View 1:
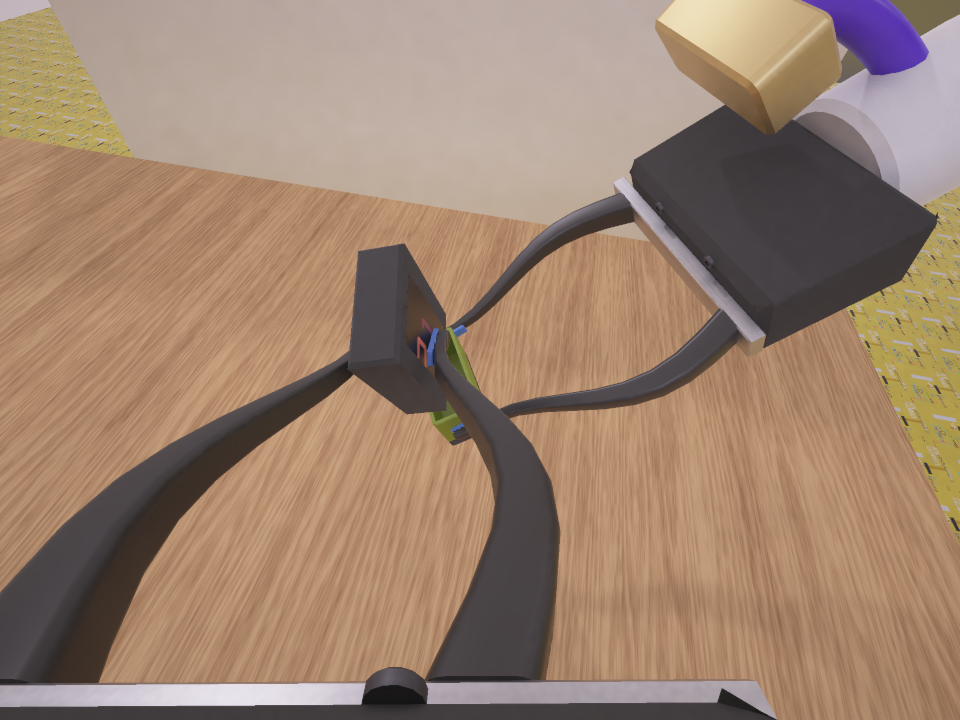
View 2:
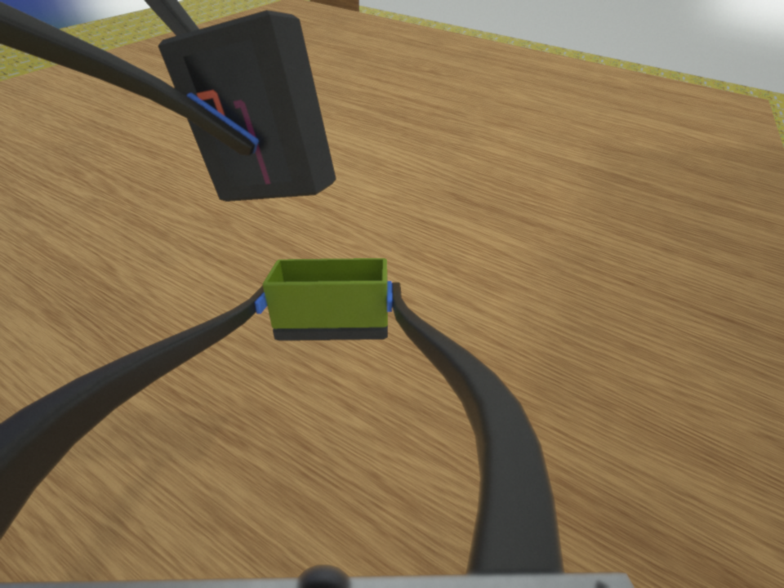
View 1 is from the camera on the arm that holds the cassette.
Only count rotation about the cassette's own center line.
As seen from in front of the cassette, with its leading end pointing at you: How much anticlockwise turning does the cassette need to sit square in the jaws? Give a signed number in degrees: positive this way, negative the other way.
1.8
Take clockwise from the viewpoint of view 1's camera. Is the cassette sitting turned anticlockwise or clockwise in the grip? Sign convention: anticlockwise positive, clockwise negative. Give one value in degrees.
1.8
